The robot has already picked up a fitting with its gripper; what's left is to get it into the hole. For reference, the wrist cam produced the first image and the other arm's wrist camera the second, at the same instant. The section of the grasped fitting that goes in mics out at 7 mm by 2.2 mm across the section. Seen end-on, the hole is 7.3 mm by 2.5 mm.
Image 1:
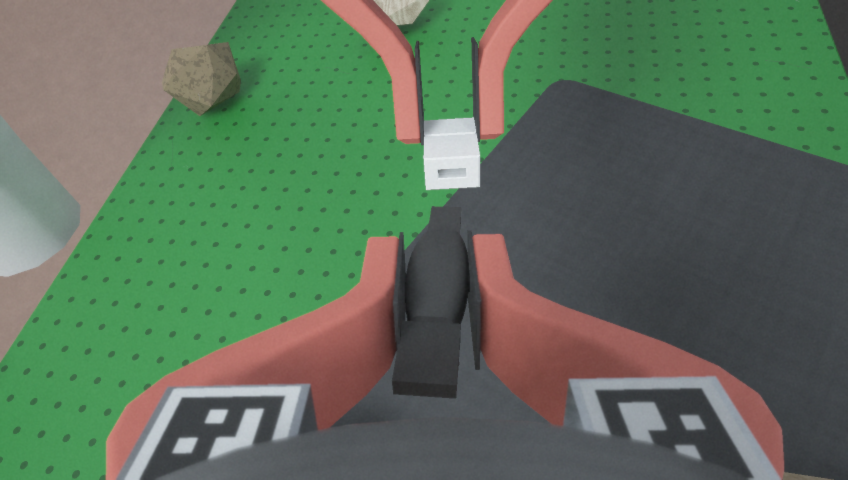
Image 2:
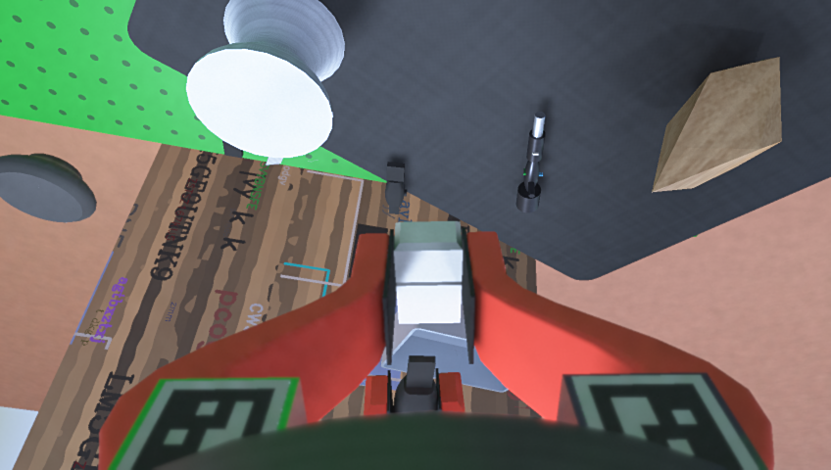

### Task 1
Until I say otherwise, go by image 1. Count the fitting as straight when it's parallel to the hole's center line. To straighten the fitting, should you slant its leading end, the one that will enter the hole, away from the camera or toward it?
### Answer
away
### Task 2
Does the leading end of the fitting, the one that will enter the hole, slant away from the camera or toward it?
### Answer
toward
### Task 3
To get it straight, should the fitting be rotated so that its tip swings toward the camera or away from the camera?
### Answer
Away from the camera
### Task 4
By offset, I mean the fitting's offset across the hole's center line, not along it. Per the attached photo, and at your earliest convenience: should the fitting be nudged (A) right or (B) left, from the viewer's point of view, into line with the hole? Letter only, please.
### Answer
A
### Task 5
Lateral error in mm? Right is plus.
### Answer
-2 mm
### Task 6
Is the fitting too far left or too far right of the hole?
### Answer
left
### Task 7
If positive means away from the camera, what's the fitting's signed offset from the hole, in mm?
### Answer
-1 mm
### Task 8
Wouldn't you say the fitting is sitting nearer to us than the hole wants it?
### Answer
Yes
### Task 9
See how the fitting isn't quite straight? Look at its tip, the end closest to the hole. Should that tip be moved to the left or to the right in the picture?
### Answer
Left
